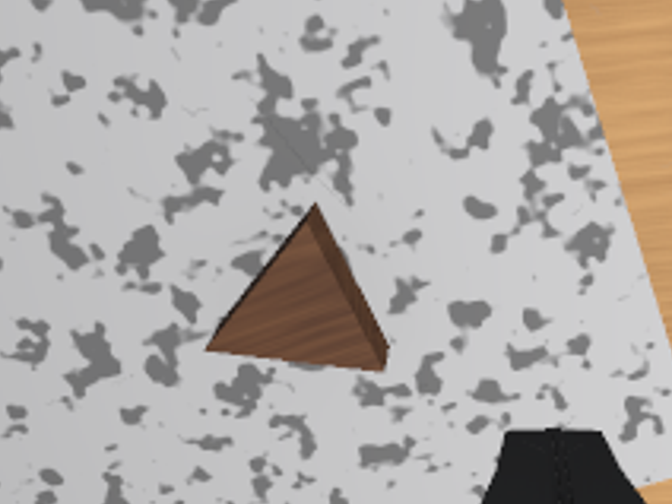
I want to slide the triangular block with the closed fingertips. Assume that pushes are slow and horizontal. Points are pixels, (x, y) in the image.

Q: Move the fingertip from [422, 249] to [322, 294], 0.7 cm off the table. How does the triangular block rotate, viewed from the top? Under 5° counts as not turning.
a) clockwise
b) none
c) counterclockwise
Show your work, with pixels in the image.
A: In the image, it goes mostly left.
The center of mass is at [303, 304].
The push's line passes through the center of mass.
Pushing left, through the center of mass, slides it with almost no turn.
Answer: b
